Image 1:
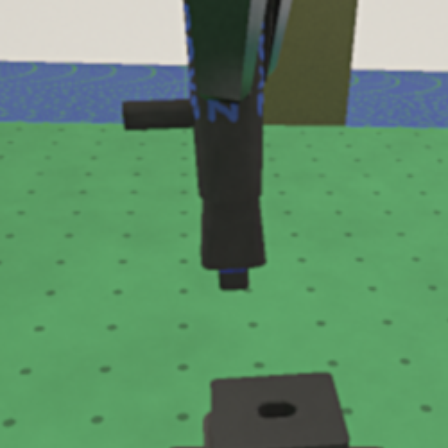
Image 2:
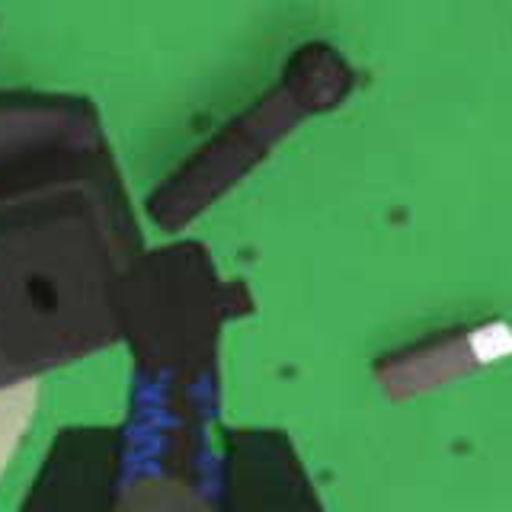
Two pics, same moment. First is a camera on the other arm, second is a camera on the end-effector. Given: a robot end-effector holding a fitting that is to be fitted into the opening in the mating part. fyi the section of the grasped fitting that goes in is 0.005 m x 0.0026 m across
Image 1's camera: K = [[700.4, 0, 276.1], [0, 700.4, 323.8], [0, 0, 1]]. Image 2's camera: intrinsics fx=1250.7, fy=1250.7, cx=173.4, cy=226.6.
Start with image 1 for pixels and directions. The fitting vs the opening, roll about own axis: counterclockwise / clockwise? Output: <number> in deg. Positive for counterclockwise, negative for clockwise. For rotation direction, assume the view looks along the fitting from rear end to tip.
+2
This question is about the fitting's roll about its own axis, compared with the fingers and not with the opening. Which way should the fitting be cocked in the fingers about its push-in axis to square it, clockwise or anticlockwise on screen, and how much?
clockwise, 20°
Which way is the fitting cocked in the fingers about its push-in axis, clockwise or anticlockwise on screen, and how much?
anticlockwise, 20°
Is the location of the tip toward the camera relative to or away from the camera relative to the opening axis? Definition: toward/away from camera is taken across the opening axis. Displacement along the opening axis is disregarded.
Away
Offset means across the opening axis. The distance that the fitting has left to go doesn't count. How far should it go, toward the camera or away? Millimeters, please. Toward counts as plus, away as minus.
+20 mm
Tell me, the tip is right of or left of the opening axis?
Left
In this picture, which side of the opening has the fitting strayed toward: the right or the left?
It has strayed toward the left.
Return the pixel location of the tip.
(234, 287)
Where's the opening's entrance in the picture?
(276, 409)
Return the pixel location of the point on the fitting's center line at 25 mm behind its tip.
(228, 132)
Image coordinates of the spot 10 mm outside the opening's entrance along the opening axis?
(276, 351)
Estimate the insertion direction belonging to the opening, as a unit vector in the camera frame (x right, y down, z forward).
[0.00, 0.84, 0.54]
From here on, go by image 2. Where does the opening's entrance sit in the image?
(41, 294)
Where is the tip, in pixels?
(183, 257)
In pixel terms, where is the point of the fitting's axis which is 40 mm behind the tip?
(169, 486)
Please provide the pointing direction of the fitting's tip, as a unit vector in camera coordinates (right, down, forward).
[0.04, -0.48, 0.88]
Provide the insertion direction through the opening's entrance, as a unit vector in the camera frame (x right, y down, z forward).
[0.04, -0.48, 0.88]
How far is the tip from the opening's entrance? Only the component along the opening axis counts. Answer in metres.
0.009 m
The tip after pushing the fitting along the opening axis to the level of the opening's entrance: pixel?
(186, 222)
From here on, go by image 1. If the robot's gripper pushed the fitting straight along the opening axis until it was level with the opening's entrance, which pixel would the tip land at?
(235, 332)
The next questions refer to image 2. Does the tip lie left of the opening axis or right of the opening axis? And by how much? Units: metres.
Right, 0.016 m
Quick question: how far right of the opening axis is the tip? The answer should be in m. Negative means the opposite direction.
+0.016
